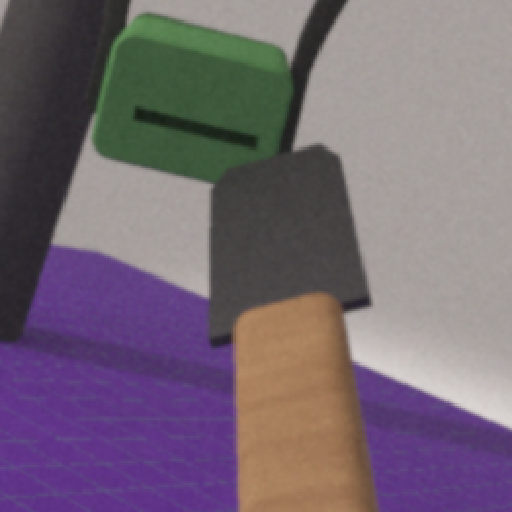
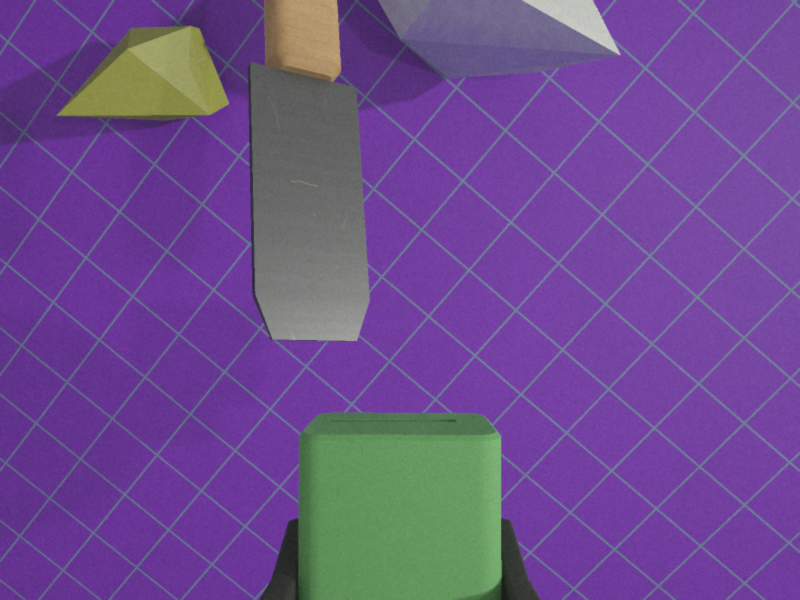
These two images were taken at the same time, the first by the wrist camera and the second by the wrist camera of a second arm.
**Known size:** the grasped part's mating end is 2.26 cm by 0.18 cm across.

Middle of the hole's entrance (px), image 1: (196, 128)
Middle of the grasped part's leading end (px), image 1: (274, 157)
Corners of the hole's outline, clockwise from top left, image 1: (135, 105), (260, 137), (256, 150), (132, 119)
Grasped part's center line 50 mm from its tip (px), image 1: (288, 307)
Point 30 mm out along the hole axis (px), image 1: (188, 163)
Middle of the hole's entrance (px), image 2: (392, 420)
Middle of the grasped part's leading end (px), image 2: (315, 340)
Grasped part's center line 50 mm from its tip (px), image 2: (304, 95)
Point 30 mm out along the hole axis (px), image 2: (393, 258)
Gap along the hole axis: 14.7 mm
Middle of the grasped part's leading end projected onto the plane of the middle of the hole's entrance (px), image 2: (314, 421)
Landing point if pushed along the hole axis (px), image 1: (272, 141)

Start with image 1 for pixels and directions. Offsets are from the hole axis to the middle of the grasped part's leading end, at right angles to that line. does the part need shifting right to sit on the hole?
no

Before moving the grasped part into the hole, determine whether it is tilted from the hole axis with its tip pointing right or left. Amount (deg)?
Left, 1.2°

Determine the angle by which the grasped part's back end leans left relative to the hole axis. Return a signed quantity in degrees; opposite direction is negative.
-1.2

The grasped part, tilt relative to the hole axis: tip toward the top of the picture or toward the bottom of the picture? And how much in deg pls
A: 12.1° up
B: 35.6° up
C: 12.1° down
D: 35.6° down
A

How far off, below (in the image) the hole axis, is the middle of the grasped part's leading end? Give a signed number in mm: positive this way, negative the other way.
2.5

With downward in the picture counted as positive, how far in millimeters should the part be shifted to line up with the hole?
-2.5 mm

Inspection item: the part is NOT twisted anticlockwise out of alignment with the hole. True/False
False

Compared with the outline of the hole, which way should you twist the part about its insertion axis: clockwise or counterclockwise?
Twist it clockwise.
